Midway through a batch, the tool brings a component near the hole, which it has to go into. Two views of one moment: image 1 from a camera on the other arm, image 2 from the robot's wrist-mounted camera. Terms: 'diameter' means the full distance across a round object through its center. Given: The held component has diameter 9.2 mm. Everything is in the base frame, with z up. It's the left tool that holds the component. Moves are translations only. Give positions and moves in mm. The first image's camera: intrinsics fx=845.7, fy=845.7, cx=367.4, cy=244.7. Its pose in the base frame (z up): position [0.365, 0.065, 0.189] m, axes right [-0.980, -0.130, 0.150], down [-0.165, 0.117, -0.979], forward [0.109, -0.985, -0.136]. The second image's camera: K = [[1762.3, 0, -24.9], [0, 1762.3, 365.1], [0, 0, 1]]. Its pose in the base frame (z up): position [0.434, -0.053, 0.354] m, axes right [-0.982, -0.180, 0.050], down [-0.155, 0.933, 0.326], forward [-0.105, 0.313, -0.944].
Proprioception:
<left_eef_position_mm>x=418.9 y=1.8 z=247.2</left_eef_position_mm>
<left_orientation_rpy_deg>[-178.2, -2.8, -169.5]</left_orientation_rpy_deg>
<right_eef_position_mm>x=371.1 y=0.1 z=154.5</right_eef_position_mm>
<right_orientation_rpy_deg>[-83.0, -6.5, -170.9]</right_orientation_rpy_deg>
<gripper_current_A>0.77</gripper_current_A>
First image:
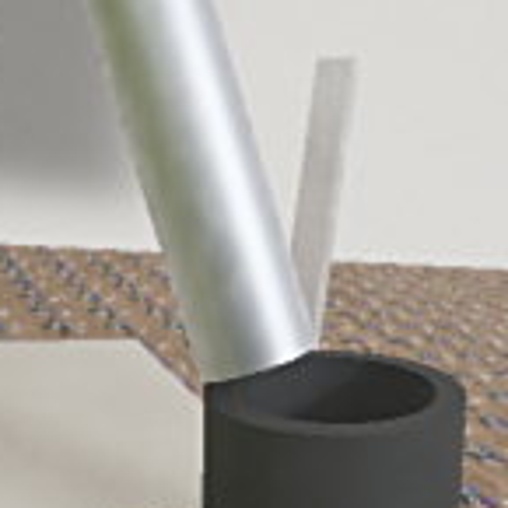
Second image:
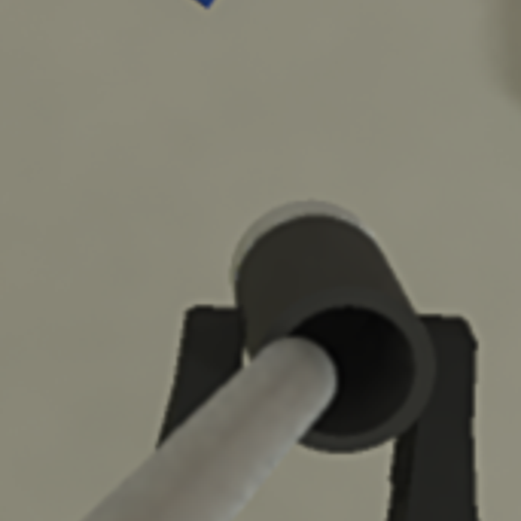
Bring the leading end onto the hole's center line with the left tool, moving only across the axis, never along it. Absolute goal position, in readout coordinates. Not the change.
x=413.2 y=0.6 z=247.9
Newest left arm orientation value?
[-178.2, -2.8, -169.5]
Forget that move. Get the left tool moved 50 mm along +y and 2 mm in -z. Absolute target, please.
x=418.9 y=51.8 z=245.2
